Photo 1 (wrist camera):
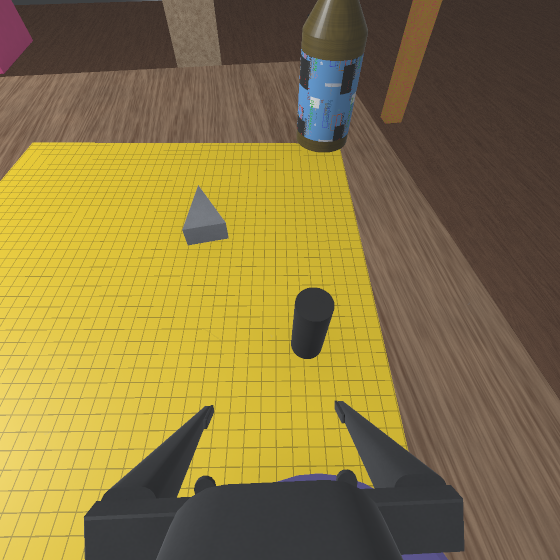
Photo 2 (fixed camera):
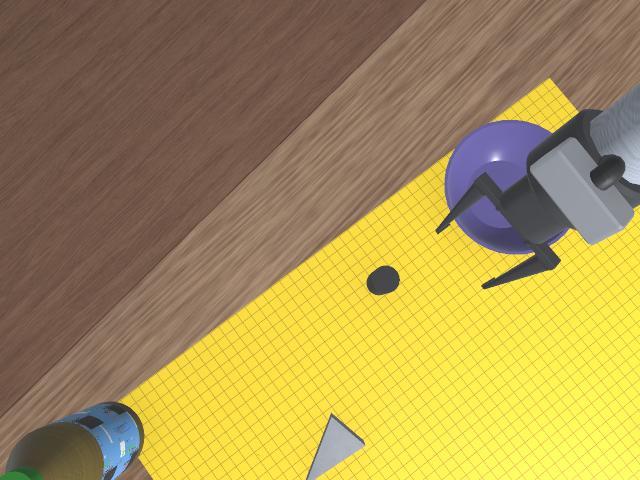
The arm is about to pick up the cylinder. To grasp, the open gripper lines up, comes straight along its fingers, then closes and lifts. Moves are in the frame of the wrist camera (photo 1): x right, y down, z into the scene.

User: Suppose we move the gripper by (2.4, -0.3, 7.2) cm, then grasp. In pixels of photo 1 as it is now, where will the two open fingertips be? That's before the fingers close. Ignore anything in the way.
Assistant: (268, 361) and (349, 359)

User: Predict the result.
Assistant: The fingers miss it, and close on air.

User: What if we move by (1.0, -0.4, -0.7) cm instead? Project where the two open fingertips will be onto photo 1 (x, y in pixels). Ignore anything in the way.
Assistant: (233, 405) and (359, 400)

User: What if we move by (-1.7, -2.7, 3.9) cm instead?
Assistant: (200, 336) and (295, 333)

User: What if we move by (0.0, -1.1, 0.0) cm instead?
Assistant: (213, 386) and (334, 382)

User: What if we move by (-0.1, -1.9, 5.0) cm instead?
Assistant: (230, 345) and (319, 343)

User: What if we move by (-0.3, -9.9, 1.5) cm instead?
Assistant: (214, 209) and (323, 207)

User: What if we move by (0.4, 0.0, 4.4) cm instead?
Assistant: (235, 379) and (327, 375)

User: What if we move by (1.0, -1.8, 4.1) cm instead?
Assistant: (244, 351) and (337, 348)

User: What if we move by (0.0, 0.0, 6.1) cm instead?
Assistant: (233, 370) and (318, 367)
